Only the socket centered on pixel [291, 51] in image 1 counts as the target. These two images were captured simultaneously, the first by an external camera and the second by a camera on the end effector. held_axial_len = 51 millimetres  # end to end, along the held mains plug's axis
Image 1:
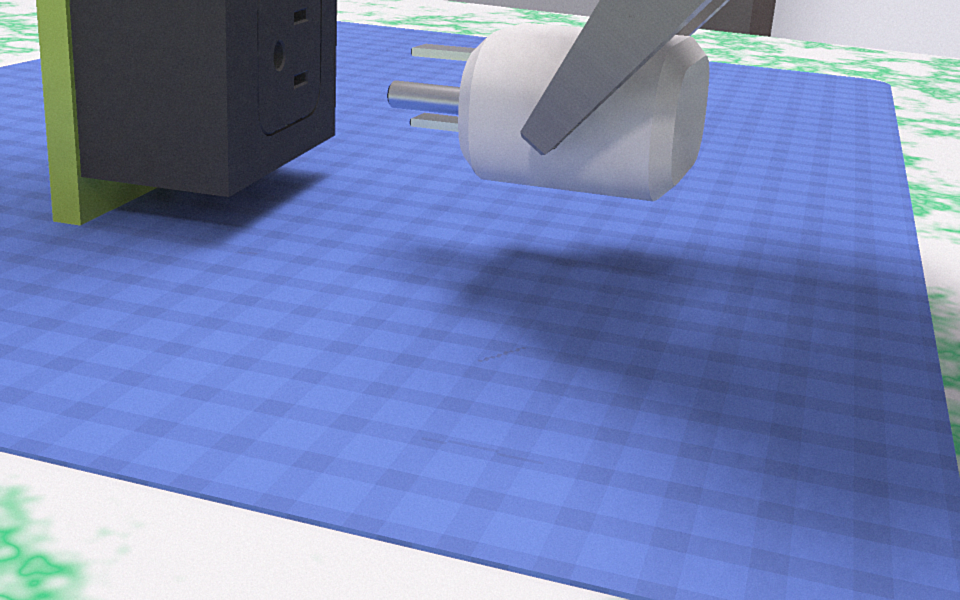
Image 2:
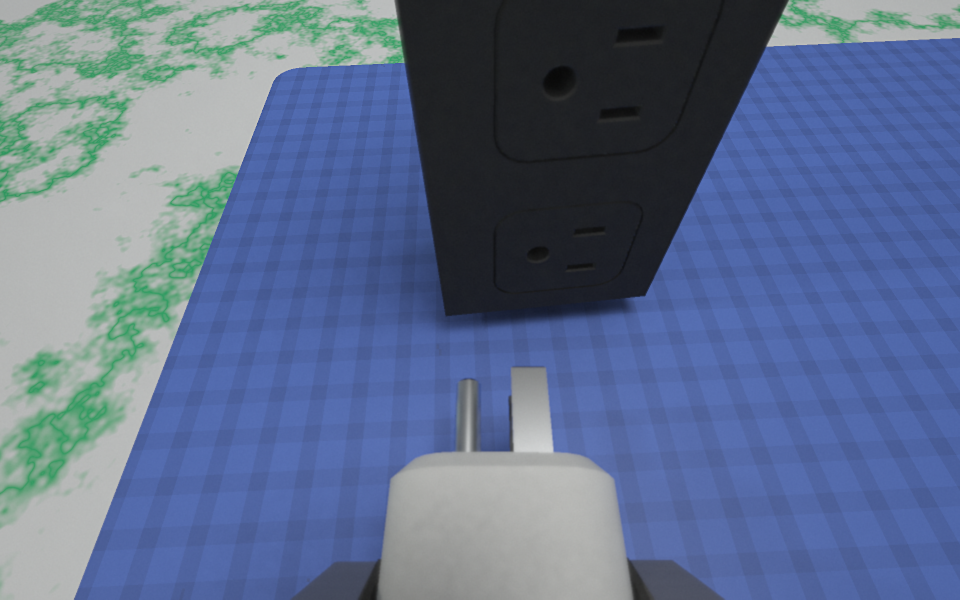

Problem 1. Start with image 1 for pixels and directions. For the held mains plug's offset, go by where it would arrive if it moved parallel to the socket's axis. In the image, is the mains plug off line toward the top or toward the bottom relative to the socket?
Toward the bottom
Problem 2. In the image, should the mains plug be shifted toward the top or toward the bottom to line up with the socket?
Toward the top
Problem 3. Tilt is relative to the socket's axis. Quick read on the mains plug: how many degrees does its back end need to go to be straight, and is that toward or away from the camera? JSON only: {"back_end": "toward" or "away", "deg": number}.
{"back_end": "away", "deg": 6}
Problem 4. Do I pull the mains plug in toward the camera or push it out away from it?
Push it out away from the camera, 18.2 mm.
